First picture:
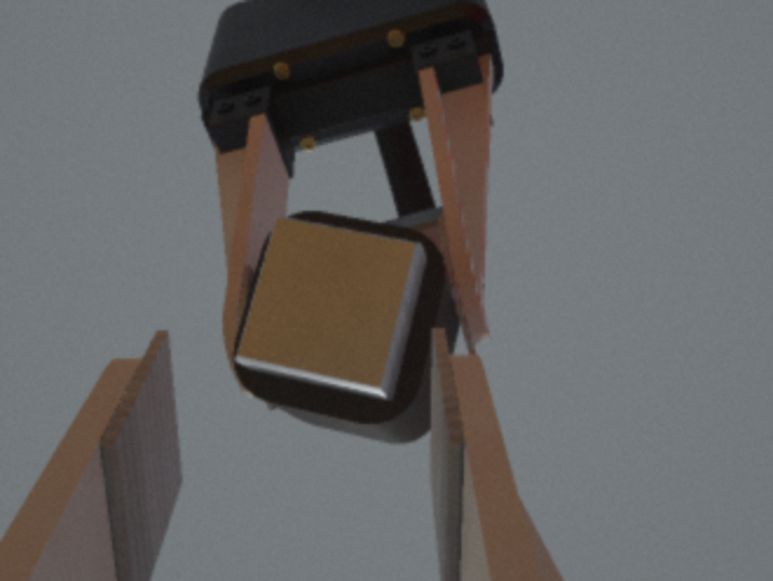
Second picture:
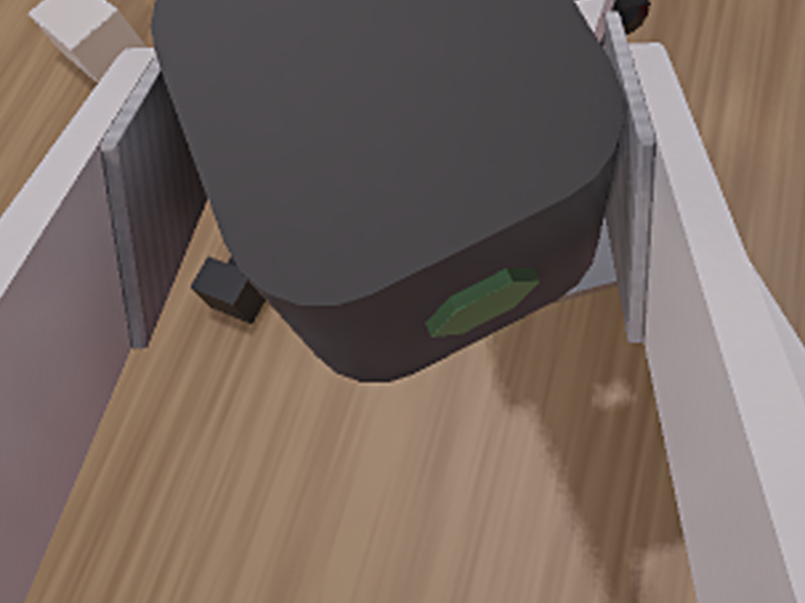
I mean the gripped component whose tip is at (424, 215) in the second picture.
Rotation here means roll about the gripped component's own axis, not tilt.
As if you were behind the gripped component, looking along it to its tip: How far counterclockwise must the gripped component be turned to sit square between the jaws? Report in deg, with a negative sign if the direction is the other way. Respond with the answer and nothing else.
-25
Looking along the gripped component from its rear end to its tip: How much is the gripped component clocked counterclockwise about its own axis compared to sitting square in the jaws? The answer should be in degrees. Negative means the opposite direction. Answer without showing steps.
25
